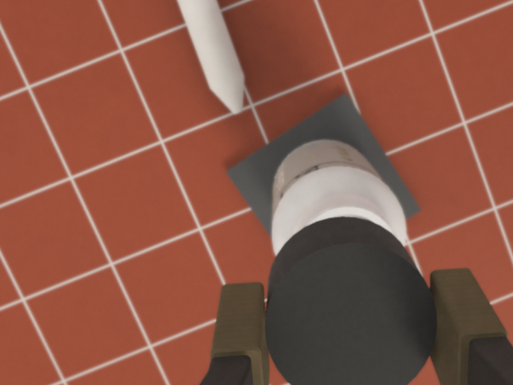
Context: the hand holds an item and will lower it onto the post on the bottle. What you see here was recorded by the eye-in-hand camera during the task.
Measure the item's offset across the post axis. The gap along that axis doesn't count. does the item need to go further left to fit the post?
no
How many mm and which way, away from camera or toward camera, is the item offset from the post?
6 mm toward the camera.
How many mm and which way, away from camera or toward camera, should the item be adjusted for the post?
6 mm away from the camera.
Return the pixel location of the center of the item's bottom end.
(342, 288)
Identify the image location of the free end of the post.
(347, 257)
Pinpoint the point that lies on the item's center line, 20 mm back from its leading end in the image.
(350, 323)
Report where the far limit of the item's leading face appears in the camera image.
(363, 355)
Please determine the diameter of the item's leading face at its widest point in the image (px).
149 px
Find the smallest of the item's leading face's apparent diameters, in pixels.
141 px
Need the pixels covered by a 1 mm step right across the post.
3.1
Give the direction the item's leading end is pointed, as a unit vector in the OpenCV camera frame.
[-0.05, -0.14, 0.99]
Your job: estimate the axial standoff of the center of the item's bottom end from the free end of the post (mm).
38 mm
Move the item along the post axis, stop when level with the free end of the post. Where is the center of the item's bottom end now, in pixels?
(330, 243)
